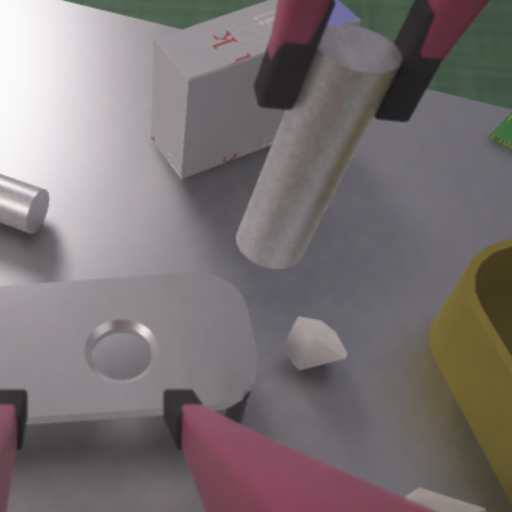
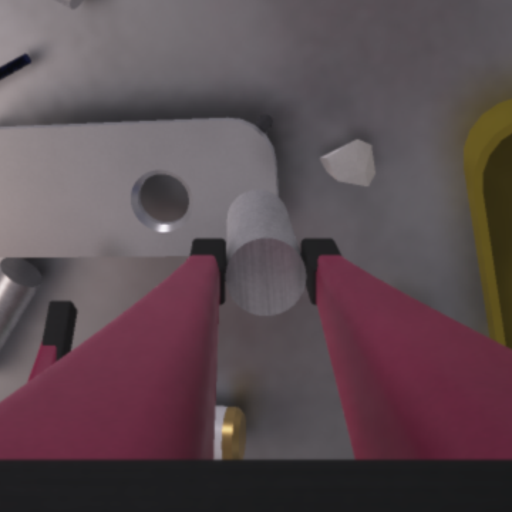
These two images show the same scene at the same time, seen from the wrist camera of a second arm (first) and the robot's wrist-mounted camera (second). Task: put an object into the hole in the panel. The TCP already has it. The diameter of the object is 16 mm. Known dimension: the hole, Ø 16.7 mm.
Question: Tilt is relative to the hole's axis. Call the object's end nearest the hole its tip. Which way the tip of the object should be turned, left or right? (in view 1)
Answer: It should be turned to the right.

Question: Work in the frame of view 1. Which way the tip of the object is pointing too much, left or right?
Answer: It points too much to the left.

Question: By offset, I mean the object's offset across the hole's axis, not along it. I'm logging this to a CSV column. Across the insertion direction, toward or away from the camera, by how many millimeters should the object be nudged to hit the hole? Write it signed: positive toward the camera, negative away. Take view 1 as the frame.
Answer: 13

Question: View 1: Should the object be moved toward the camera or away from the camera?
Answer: toward the camera

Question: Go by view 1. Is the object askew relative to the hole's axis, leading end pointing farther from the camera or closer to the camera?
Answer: Closer

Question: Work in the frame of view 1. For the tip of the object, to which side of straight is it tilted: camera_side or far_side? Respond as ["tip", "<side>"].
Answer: ["tip", "camera_side"]

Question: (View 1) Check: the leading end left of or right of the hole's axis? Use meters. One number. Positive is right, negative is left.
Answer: 0.034

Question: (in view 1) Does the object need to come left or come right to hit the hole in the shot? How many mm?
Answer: Left, 34 mm
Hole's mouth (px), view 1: (121, 350)
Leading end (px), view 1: (269, 244)
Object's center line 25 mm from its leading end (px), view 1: (306, 160)
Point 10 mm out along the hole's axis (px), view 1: (120, 330)
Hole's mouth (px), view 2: (161, 201)
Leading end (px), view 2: (257, 219)
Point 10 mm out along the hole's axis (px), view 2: (153, 211)
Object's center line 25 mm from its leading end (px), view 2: (261, 243)
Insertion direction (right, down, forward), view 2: [0.17, -0.25, 0.95]
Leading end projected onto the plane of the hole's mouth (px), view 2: (274, 182)
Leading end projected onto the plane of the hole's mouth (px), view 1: (249, 325)
